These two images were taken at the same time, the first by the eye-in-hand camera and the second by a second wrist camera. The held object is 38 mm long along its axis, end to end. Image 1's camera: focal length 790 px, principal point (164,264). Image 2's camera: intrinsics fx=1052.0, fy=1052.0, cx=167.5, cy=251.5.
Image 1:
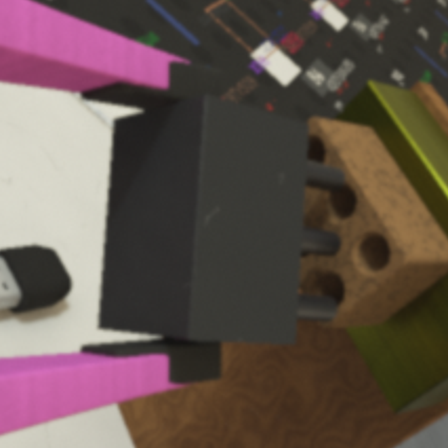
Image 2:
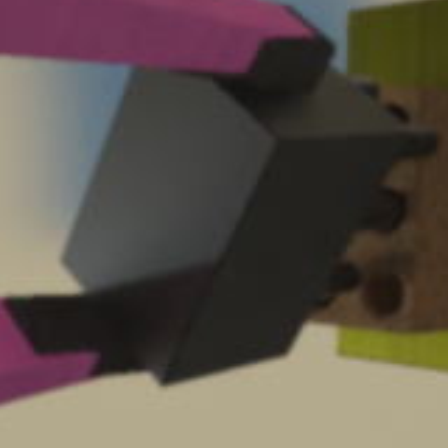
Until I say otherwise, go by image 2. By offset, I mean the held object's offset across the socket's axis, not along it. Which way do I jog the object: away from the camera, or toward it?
away

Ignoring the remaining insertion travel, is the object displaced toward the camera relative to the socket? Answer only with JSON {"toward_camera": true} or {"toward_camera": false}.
{"toward_camera": true}

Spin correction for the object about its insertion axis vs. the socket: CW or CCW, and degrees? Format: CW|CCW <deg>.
CCW 36

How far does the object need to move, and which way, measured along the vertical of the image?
3 mm toward the bottom

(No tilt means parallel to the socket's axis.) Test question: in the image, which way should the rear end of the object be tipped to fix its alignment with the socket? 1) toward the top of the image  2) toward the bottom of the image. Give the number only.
1

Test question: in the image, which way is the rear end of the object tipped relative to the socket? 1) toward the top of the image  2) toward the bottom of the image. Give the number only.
2

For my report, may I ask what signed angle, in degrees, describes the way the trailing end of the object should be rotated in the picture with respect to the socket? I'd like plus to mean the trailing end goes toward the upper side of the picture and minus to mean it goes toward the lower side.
+6°
